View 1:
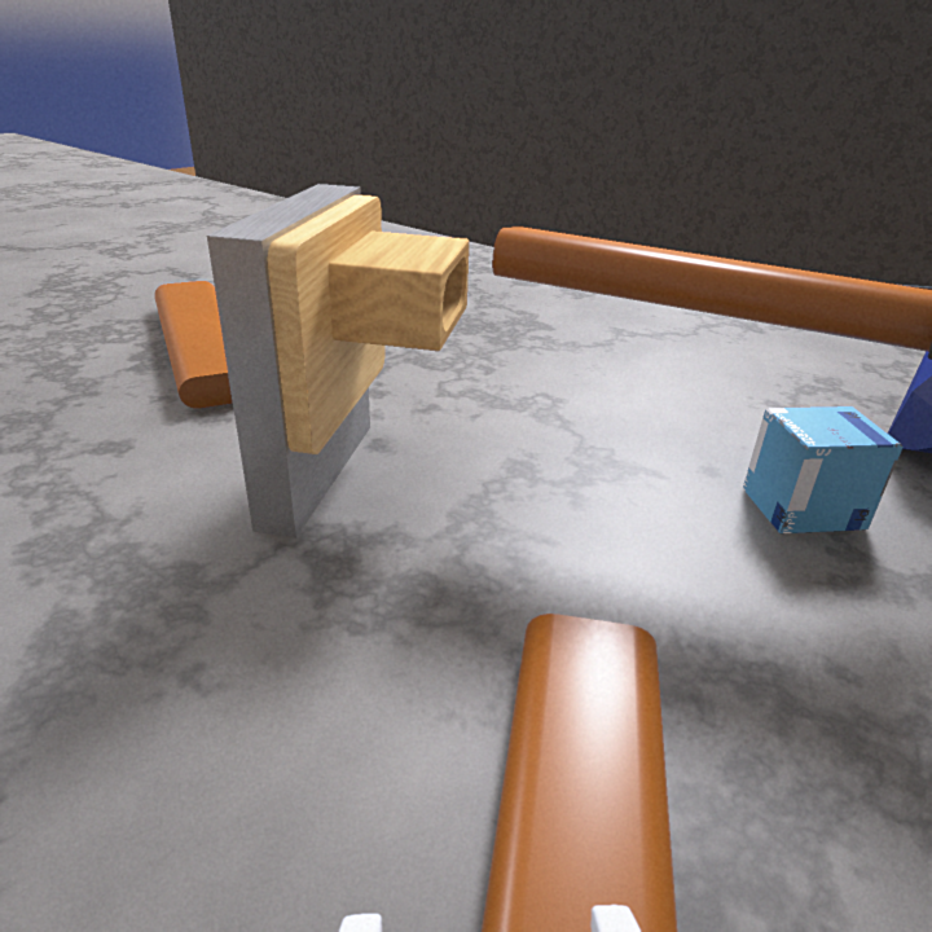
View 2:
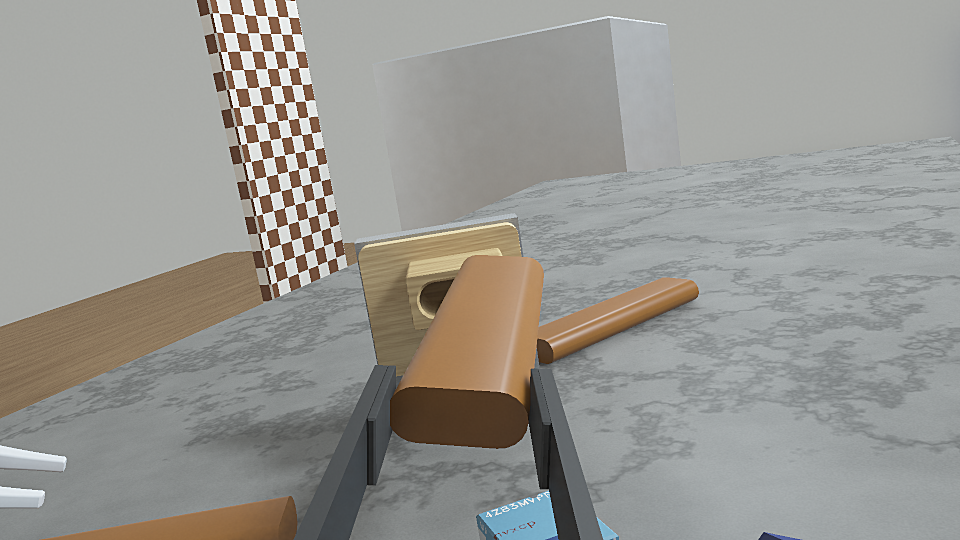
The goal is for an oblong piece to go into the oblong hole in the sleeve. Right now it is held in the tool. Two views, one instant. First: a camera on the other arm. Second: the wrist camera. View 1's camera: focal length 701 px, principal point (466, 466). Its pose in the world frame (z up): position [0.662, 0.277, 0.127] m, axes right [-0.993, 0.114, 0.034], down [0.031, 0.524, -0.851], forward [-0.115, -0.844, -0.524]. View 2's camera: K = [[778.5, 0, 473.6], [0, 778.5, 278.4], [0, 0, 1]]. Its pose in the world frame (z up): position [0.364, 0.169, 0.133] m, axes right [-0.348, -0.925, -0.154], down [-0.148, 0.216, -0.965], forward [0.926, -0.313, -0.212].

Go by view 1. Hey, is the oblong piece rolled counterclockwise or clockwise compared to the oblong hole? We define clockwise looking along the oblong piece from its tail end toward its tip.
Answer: clockwise
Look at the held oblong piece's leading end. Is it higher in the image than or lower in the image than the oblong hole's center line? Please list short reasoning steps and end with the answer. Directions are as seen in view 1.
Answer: Tip at (508, 250), oblong hole at (455, 292)
Gap along the axis ≈ 12.3 mm
Pushed straight in, it lands at (467, 247)
Its miss has a component of 46.3 px up in the image
Scale that way ≈ 3.55 px/mm
Offset = 46.3 / 3.55 = 13.0 mm
So: higher
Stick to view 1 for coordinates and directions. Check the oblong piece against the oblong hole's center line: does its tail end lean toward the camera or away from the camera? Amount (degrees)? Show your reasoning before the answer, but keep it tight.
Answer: If it were straight, the oblong piece would be seen about 83° from end-on
It's seen about 74° from end-on
Its tail end leans 83 - 74 = 9° toward the camera, so its tip points away from the camera
So: toward, 9°
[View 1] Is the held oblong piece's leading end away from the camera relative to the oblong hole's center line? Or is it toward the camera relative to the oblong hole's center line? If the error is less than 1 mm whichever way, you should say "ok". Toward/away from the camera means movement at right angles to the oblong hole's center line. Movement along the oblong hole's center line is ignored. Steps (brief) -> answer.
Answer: View 1: tip at (508, 250), oblong hole at (455, 292)
View 2: tip at (501, 273), oblong hole at (459, 296)
Let g be the gap along the axis, d the offset away from view 1's camera, and s the offset downward in view 1
s ≈ -13.0 mm
In view 1 it looks 14.6 mm out along the axis: 0.98 g + 0.19 d + 0.01 s = 14.6
In view 2 it looks 16.3 mm across the axis (right is positive): 0.97 d - 0.25 s = 16.3
Solving: g = 12.4 mm, d = 13.5 mm
So: away
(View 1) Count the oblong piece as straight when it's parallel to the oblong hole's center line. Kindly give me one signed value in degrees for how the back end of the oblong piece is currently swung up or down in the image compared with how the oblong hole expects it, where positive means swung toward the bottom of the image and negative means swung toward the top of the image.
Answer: +4°
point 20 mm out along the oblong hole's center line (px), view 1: (524, 299)
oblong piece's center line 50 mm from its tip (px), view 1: (679, 279)
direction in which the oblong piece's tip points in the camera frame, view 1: [-0.93, -0.24, 0.27]
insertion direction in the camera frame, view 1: [-0.98, -0.13, 0.15]
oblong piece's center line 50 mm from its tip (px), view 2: (488, 315)
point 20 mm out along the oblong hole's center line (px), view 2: (461, 309)
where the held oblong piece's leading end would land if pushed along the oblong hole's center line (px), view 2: (499, 267)
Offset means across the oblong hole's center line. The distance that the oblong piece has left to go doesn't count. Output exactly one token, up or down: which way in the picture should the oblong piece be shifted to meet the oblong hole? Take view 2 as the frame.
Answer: down
